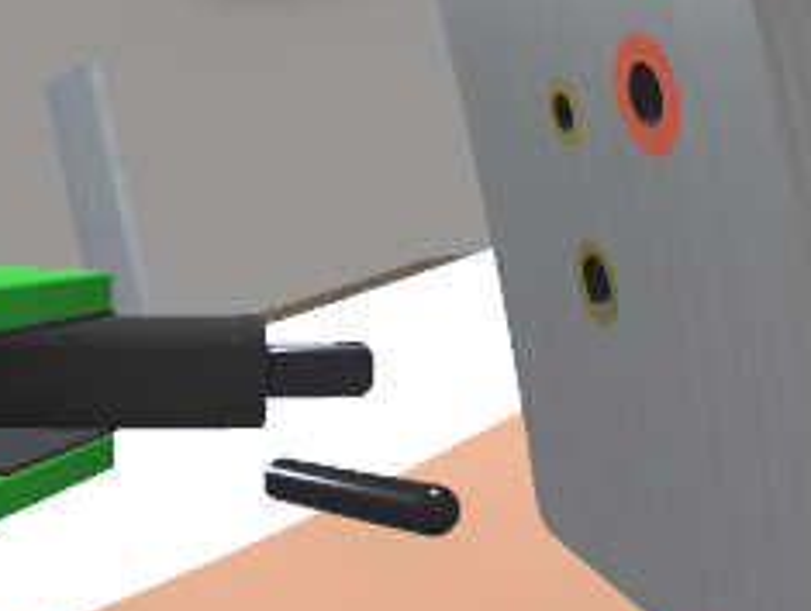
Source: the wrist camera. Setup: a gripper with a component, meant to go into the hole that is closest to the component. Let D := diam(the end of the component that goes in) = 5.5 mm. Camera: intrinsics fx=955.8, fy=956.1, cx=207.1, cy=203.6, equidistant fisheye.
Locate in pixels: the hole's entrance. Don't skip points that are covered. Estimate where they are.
[597, 283]
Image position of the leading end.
[370, 369]
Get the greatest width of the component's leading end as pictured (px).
38
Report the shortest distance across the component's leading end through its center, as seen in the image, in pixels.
8
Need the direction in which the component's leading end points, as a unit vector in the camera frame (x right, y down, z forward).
[1.00, 0.00, 0.05]
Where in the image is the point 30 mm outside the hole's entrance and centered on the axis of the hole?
[320, 354]
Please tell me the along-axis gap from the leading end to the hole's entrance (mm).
25
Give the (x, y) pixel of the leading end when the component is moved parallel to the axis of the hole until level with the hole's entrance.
[594, 309]
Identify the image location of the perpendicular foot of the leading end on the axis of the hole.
[368, 343]
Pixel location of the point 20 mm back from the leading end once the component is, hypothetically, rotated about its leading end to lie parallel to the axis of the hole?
[175, 415]
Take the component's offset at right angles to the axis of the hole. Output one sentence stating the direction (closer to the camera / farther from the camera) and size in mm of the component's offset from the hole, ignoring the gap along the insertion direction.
The component is 2 mm farther from the camera.
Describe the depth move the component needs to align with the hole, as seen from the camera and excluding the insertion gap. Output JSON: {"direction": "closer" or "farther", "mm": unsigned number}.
{"direction": "closer", "mm": 2}
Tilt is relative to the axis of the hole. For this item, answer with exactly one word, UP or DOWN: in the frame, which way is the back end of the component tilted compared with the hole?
UP
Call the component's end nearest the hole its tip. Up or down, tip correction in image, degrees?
Up 12°
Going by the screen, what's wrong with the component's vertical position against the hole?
It's low
